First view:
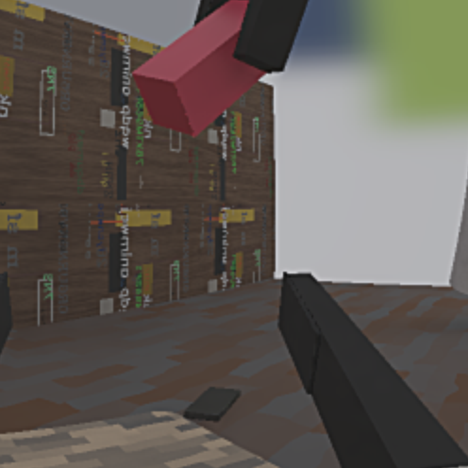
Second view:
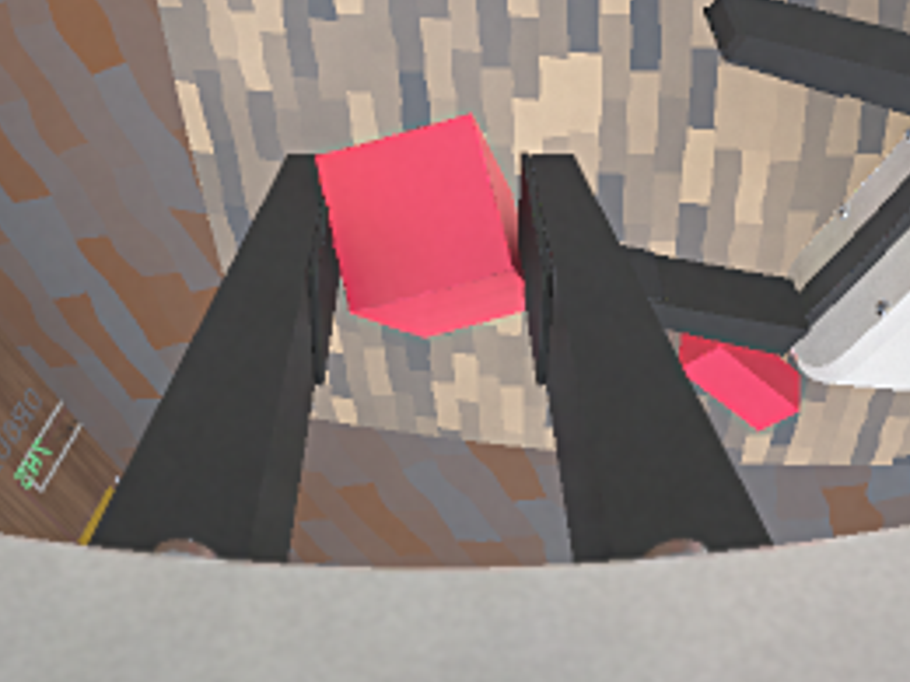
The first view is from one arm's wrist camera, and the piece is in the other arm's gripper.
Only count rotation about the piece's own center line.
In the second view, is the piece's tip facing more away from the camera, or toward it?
away

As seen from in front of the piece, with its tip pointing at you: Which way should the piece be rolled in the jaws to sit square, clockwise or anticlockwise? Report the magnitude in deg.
anticlockwise, 14 degrees
